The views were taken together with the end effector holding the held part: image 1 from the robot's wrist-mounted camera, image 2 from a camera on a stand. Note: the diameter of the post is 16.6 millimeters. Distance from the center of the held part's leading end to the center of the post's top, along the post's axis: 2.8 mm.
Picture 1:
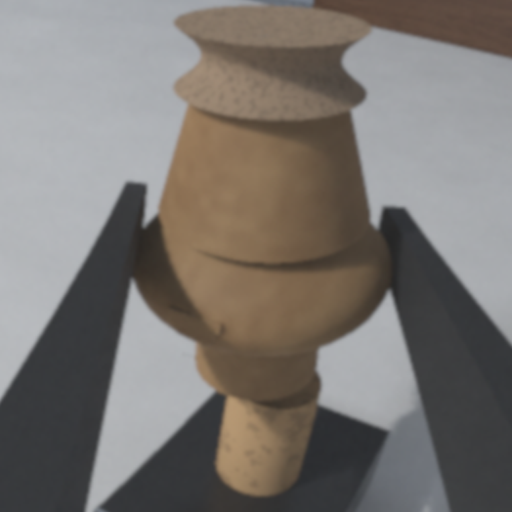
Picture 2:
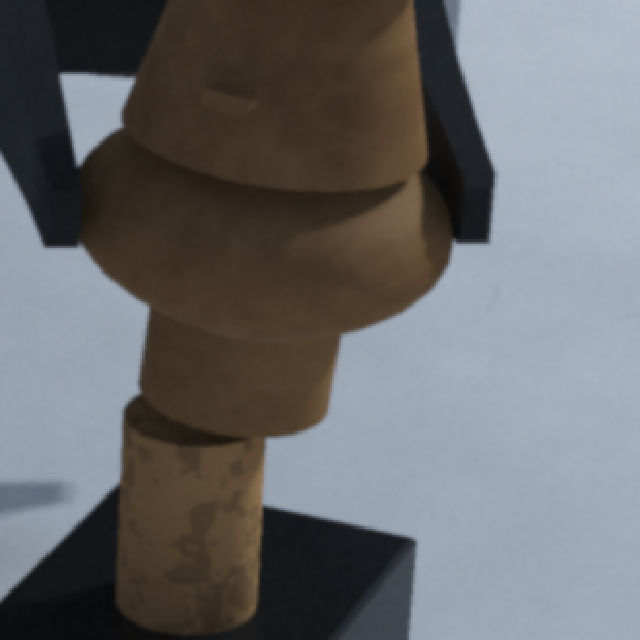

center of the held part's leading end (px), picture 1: x=256, y=362
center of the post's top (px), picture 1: x=276, y=378
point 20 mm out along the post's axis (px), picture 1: x=294, y=290
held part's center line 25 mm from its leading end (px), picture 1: x=262, y=244
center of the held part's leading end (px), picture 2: x=233, y=397
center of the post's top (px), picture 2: x=195, y=415
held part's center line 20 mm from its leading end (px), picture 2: x=258, y=233
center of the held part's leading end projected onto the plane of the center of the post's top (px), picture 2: x=232, y=419
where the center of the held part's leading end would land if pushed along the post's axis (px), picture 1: x=254, y=373
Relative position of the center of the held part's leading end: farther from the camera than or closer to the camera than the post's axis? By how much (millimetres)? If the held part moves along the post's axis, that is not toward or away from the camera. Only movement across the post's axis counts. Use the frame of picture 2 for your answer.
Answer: 0.5 mm closer
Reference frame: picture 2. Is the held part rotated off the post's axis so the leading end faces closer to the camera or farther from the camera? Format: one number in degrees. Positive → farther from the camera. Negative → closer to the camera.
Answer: -1
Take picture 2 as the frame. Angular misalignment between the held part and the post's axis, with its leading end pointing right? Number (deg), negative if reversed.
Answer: -5
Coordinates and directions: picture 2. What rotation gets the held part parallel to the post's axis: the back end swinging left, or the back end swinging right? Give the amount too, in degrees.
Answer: 5 degrees left
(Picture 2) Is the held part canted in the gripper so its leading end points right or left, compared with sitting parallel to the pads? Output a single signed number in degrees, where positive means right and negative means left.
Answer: -5
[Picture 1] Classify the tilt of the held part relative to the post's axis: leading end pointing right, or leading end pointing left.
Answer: right
